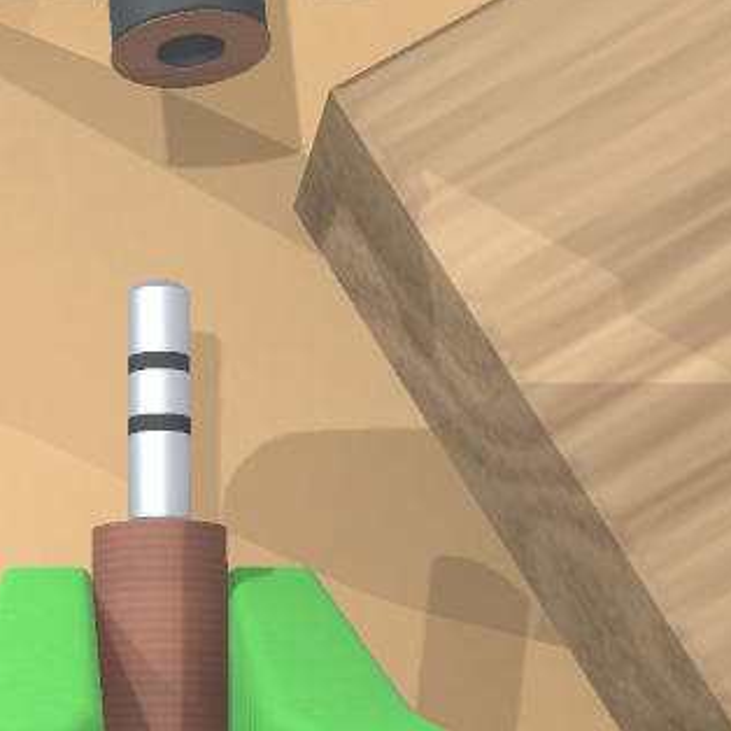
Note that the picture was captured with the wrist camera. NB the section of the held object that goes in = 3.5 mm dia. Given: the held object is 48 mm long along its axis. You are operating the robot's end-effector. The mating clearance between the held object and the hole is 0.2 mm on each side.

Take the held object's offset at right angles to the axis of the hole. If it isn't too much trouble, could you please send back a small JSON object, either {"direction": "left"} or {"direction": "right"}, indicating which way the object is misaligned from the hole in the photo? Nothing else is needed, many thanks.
{"direction": "left"}
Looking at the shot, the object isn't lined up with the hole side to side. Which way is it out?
Left
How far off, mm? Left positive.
3.0 mm
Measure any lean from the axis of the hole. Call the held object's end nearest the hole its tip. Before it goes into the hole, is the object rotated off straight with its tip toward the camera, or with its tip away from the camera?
It's rotated with its tip toward the camera.
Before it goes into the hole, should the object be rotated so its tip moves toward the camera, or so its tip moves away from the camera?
It should be rotated so its tip moves away from the camera.
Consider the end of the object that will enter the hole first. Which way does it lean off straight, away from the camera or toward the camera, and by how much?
Toward the camera, 4.9°
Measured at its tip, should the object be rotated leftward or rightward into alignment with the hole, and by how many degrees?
Leftward, 5.0°
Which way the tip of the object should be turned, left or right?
It should be turned to the left.
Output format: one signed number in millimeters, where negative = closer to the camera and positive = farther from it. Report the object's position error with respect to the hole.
6.7
